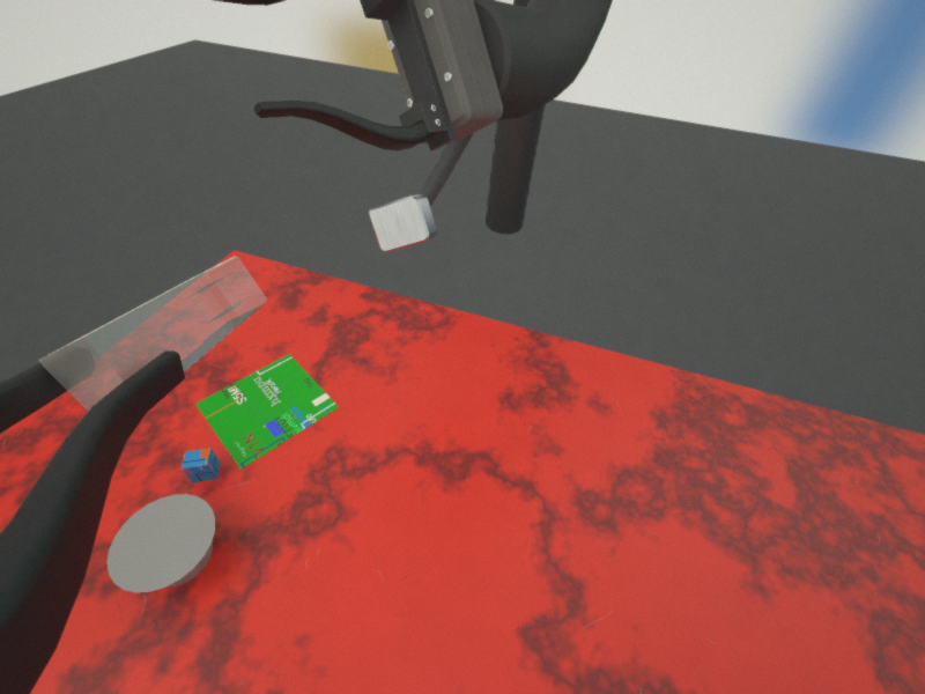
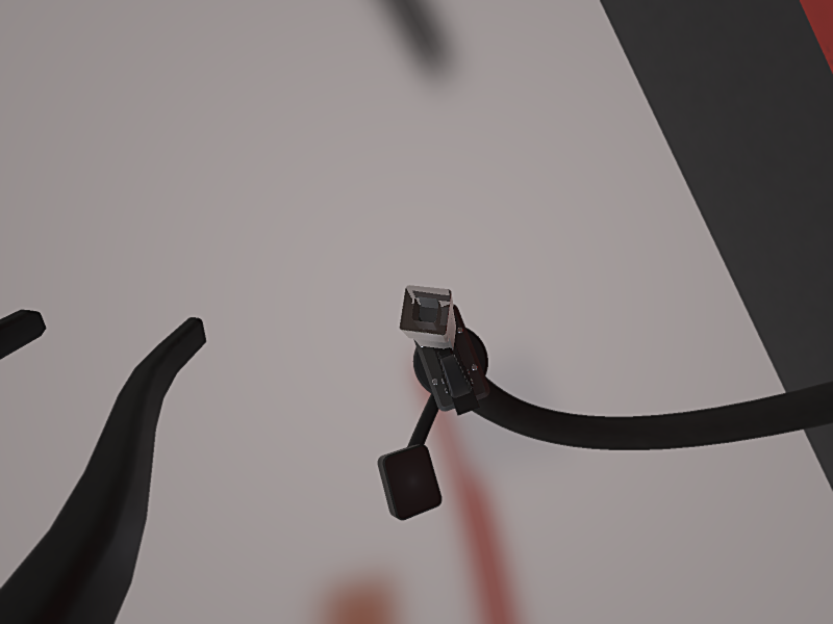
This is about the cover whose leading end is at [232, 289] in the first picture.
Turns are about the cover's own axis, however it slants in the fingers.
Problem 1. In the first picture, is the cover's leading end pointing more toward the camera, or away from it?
away
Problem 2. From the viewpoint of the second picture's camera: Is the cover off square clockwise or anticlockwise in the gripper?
clockwise
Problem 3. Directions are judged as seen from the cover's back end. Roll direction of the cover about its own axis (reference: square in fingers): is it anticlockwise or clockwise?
anticlockwise
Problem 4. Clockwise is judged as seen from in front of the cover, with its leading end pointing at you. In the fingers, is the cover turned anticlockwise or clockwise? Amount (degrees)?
27.8° clockwise
